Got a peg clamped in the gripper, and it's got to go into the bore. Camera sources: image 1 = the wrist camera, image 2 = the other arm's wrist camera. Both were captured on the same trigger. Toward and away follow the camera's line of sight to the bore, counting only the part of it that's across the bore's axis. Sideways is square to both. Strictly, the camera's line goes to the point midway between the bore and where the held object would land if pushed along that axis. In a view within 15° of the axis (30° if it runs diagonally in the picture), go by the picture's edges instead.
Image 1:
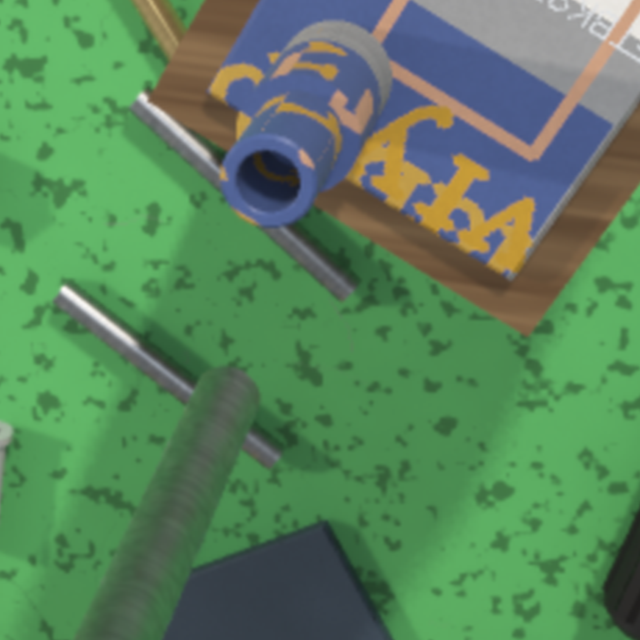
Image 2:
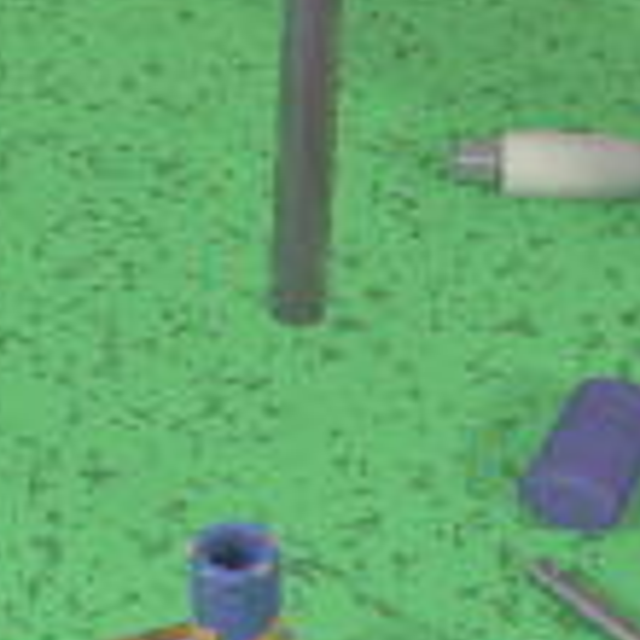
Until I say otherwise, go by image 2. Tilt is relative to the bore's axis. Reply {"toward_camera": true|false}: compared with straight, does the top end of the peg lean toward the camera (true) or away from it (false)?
{"toward_camera": false}

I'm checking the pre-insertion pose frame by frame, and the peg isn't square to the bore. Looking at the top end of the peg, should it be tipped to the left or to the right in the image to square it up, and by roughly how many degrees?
To the left, about 3°

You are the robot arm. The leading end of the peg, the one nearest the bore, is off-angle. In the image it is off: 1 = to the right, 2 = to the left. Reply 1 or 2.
2

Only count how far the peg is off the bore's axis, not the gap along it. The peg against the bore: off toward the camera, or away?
away

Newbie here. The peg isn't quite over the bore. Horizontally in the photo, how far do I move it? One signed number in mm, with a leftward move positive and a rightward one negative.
+8.2 mm
